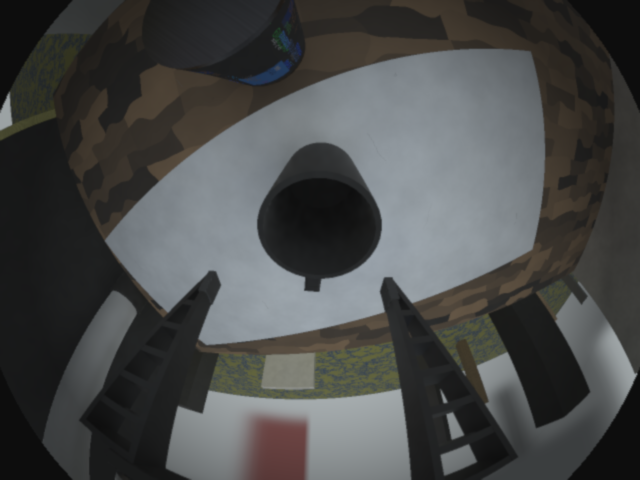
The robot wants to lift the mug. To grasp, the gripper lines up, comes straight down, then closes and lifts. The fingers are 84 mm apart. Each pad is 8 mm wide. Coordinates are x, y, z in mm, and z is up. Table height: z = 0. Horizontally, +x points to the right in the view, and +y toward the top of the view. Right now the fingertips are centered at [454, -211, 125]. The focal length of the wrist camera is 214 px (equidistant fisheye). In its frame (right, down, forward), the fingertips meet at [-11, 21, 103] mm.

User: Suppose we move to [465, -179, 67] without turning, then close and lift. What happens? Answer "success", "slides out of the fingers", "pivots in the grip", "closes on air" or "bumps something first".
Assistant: success

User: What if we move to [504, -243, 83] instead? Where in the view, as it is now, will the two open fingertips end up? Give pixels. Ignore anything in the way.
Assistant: [317, 271] and [423, 272]

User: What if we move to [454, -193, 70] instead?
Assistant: [243, 202] and [367, 205]

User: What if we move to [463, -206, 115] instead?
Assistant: [238, 260] and [395, 264]

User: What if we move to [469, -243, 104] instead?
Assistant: [264, 291] and [388, 294]
